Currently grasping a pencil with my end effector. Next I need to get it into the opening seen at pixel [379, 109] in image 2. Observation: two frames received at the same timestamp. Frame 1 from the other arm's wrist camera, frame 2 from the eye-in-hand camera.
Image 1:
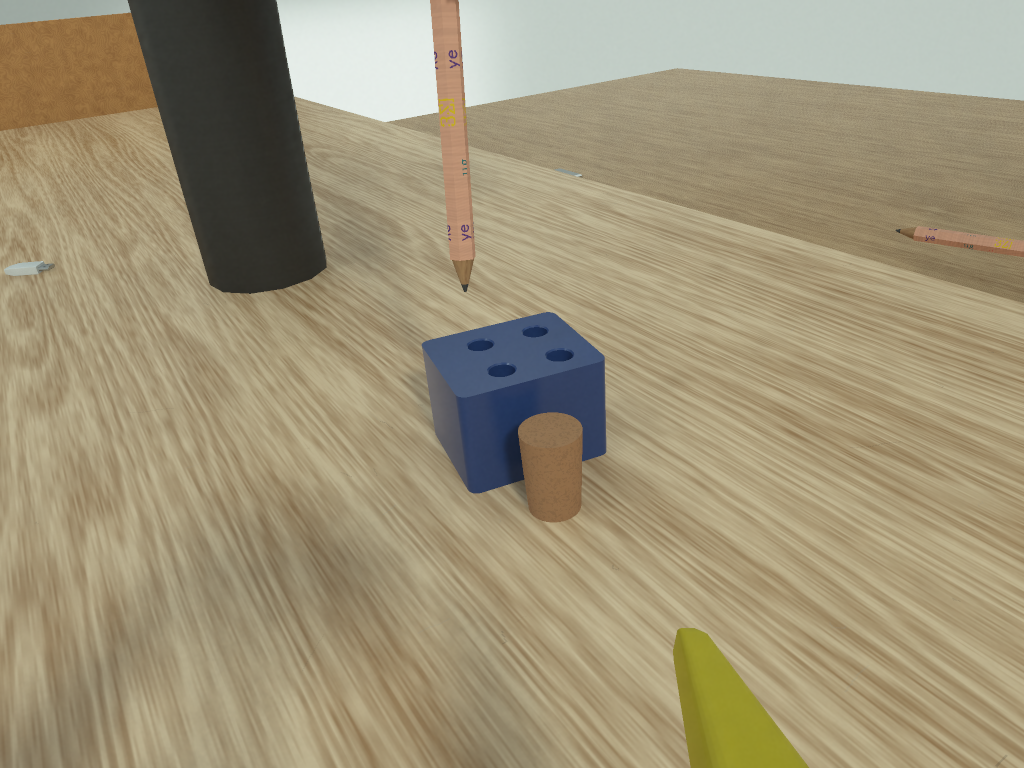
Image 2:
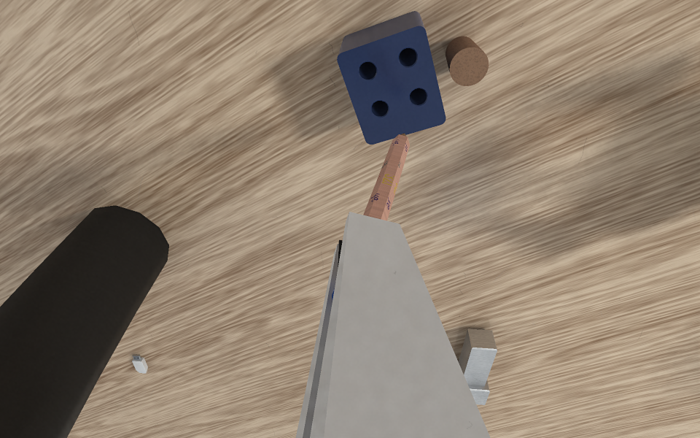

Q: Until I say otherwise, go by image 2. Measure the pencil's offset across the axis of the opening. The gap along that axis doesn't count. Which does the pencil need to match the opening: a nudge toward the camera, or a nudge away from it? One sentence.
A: It needs a nudge toward the camera.
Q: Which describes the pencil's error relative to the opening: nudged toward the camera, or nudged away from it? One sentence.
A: It's nudged away from the camera.
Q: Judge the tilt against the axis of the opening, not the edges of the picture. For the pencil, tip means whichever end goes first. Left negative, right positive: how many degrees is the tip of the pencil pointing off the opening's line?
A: 10°
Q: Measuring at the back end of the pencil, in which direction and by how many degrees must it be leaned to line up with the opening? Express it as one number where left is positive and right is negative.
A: -10°
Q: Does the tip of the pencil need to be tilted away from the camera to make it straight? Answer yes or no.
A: no
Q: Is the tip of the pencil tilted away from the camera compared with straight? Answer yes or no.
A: yes
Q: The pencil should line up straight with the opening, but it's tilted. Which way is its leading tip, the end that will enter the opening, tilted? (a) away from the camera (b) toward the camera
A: a
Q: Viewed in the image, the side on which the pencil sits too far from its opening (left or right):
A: Right
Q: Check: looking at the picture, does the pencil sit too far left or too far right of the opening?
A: Too far right
